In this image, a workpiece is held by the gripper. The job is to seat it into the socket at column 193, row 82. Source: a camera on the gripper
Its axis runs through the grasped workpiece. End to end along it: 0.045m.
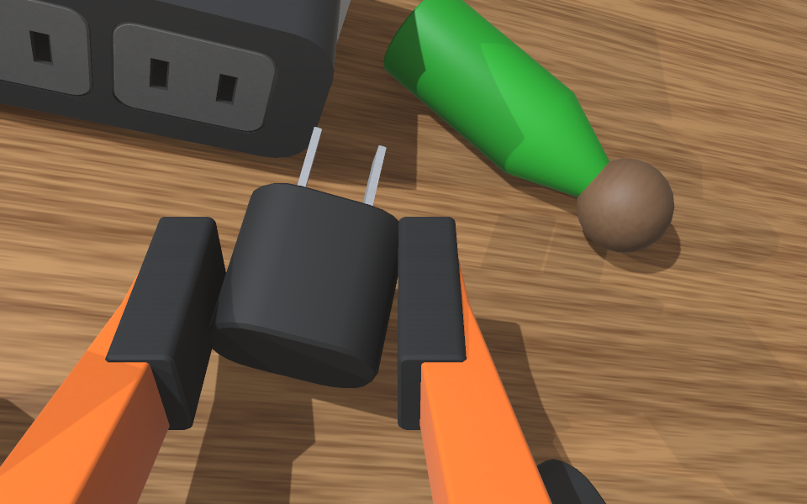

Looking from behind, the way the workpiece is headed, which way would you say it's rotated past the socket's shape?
Counterclockwise.
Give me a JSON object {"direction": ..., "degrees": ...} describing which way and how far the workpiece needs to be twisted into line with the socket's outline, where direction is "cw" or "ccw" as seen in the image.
{"direction": "cw", "degrees": 4}
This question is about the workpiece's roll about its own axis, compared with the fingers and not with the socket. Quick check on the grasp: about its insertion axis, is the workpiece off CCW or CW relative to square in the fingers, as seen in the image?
CW
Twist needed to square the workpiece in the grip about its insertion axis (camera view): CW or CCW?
CCW
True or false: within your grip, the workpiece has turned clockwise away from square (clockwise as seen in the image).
True
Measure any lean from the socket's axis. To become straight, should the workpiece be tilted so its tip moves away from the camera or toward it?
It should be tilted so its tip moves away from the camera.
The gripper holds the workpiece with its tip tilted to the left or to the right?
The tip is tilted to the right.
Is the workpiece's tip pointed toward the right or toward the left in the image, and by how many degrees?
Toward the right, 8°
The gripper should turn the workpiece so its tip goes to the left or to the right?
So the tip goes to the left.
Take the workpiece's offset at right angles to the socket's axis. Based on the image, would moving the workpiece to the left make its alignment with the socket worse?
No
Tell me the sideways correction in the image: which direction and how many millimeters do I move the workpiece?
Left, 31 mm
